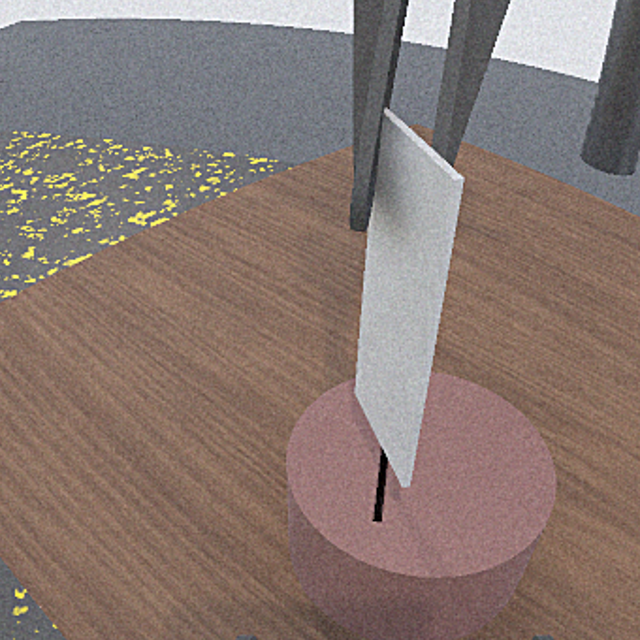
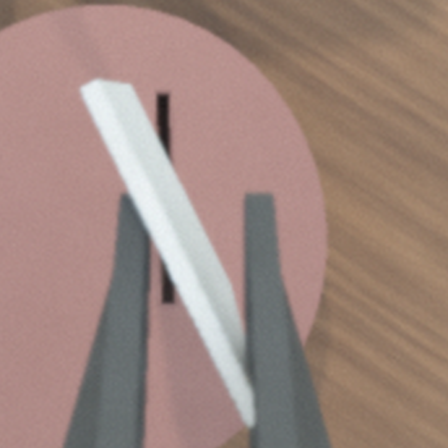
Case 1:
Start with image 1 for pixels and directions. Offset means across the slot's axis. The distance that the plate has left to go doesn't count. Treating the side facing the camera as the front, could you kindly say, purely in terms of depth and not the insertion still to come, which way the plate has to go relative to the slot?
Toward the back
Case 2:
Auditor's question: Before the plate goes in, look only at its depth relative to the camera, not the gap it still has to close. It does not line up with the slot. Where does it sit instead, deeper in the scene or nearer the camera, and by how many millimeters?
Nearer the camera, 3.3 mm
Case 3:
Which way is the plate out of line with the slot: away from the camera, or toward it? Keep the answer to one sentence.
It is out of line toward the camera.
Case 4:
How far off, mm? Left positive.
2.0 mm
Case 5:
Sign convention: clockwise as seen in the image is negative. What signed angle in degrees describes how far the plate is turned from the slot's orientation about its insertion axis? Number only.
26
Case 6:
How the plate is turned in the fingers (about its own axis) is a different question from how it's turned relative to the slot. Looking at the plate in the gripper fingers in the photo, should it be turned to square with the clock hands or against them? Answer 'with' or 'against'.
with
